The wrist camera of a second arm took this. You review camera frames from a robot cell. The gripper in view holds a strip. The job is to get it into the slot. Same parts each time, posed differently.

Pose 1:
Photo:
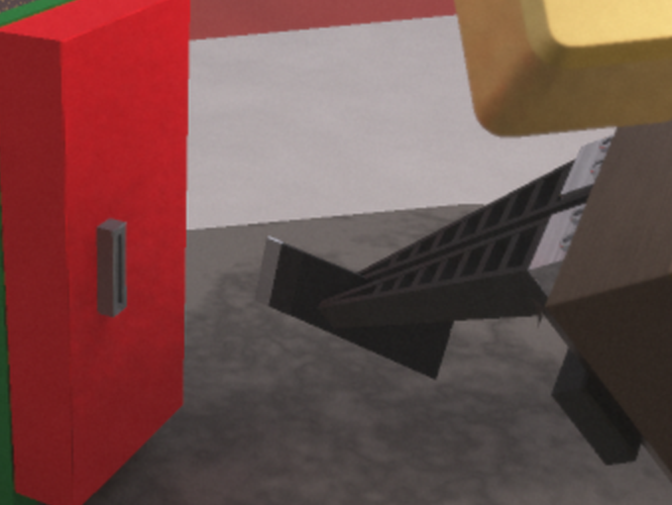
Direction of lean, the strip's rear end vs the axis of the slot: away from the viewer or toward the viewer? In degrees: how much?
away, 2°

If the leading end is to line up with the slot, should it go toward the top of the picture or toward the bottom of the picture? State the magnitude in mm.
down, 9 mm

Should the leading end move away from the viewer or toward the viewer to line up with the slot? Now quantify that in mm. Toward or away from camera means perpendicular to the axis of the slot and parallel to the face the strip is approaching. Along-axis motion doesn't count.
toward, 13 mm
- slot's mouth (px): (120, 270)
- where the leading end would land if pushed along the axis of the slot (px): (151, 242)

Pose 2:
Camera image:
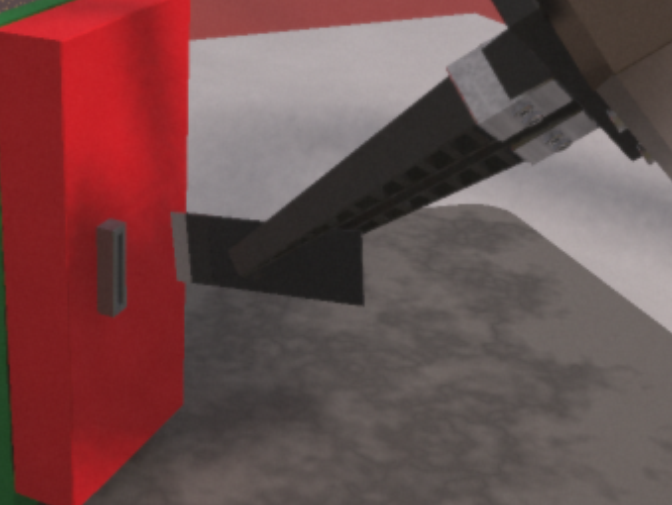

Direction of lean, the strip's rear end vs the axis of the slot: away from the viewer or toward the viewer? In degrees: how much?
toward, 2°

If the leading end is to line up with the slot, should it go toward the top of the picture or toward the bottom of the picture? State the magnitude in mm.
down, 9 mm

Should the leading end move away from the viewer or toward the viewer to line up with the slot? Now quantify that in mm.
toward, 3 mm
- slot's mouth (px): (120, 270)
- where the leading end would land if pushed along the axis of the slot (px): (133, 236)

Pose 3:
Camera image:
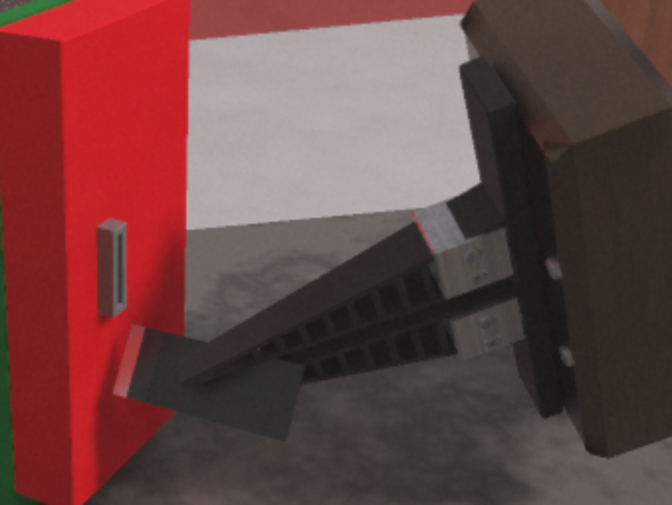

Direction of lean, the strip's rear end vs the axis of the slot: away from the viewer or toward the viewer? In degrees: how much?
toward, 3°

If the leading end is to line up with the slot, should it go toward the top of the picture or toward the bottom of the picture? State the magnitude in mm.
up, 21 mm

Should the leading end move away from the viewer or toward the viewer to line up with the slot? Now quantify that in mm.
toward, 14 mm
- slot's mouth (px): (120, 270)
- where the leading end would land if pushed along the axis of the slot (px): (122, 358)
